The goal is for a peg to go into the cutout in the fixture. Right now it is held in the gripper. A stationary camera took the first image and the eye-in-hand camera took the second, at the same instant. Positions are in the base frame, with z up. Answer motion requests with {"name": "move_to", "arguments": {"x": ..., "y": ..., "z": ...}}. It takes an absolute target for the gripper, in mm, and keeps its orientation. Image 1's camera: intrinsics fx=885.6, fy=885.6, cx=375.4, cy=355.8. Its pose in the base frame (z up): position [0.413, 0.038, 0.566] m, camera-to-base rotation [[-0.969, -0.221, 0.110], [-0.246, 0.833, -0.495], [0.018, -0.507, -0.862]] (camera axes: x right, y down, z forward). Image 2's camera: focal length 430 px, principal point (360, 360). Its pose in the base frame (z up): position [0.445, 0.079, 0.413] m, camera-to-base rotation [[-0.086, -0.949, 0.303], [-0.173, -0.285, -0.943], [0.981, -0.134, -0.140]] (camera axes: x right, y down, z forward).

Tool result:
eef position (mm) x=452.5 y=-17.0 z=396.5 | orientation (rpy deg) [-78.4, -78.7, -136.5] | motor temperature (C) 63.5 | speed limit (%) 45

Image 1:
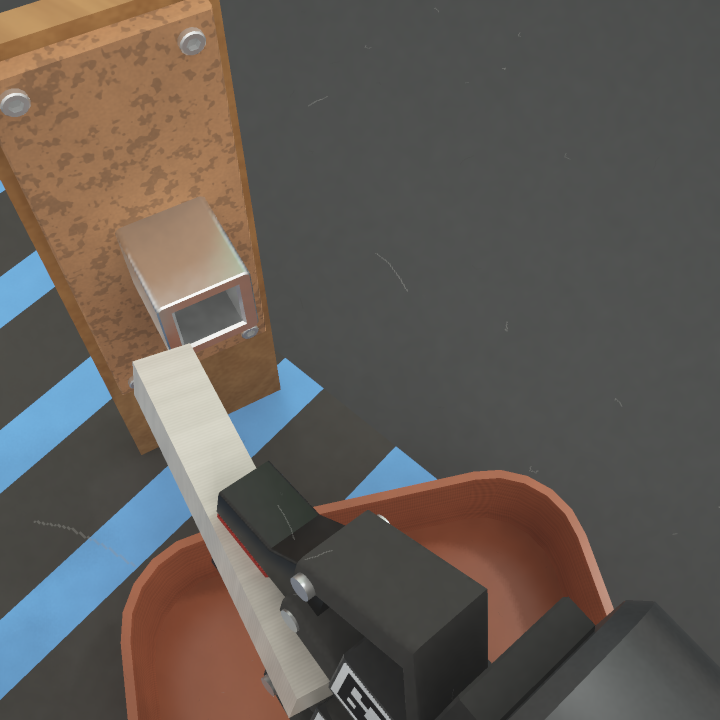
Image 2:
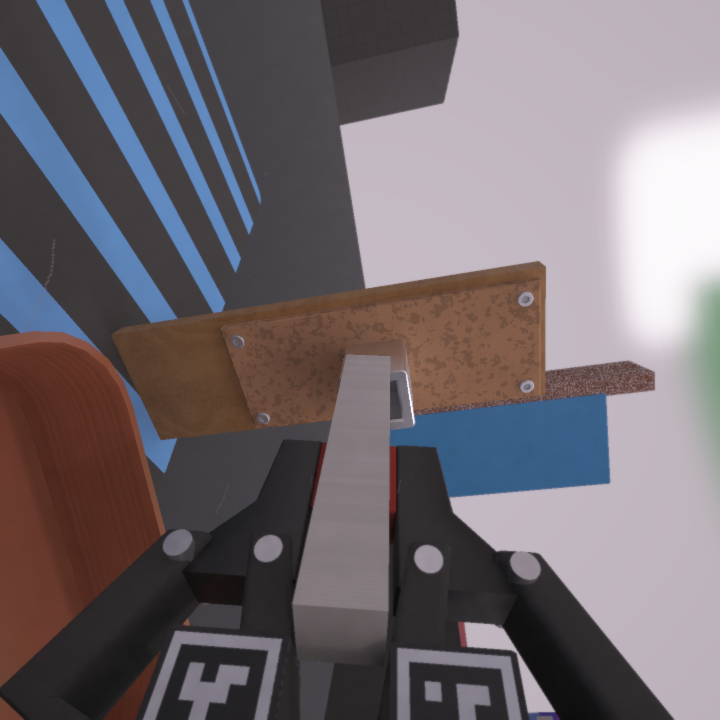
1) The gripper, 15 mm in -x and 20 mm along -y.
{"name": "move_to", "arguments": {"x": 437.5, "y": -37.0, "z": 396.5}}

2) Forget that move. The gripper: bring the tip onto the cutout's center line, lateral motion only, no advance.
{"name": "move_to", "arguments": {"x": 441.8, "y": -27.2, "z": 396.7}}
